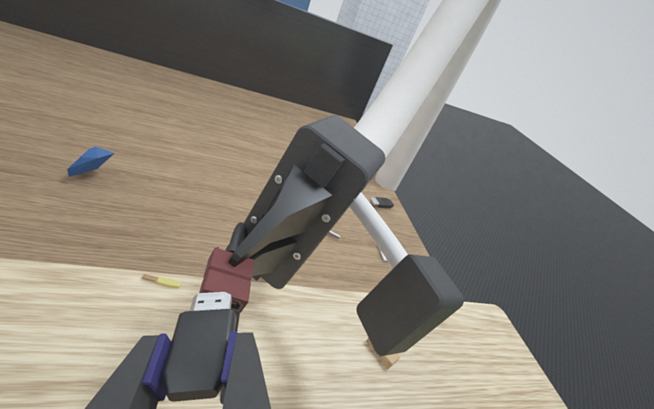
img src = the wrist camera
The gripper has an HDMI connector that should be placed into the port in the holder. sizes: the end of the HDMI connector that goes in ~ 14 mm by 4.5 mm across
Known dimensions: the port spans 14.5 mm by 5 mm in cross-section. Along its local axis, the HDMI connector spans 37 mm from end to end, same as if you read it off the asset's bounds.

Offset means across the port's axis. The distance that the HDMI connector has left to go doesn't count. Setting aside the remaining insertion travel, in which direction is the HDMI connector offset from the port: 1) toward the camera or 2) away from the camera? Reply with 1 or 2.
1
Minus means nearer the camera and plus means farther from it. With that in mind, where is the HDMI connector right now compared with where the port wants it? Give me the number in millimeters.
-5 mm
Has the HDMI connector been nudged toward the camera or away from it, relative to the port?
Toward it
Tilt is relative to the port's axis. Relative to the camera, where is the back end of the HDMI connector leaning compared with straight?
Toward the camera
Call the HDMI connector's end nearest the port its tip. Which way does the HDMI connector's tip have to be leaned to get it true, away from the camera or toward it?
Toward
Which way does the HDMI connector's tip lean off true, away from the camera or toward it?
Away
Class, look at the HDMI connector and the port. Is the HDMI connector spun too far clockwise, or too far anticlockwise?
anticlockwise
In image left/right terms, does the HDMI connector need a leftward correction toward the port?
No
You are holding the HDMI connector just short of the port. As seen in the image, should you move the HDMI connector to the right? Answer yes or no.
Yes
